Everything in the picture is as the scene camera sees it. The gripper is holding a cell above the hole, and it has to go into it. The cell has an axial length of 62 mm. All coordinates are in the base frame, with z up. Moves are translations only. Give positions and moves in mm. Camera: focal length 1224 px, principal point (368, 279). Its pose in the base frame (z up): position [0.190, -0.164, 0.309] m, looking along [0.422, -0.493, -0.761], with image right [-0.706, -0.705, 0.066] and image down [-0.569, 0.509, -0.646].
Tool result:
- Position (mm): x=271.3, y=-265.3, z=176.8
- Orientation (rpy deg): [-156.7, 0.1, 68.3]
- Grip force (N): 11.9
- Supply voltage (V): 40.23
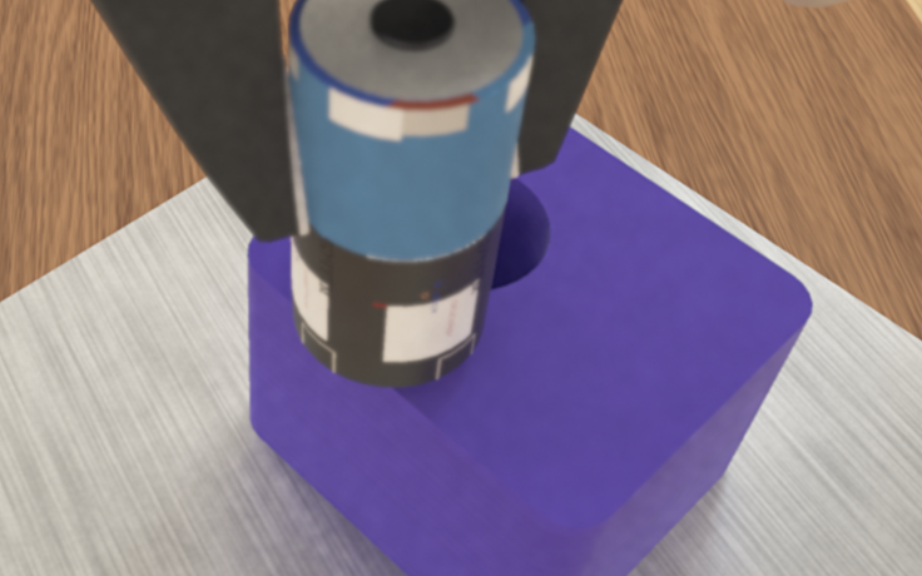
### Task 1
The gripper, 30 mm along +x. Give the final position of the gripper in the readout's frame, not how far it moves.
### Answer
x=301.3, y=-265.3, z=176.8

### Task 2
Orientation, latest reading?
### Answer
[-156.7, 0.1, 68.3]
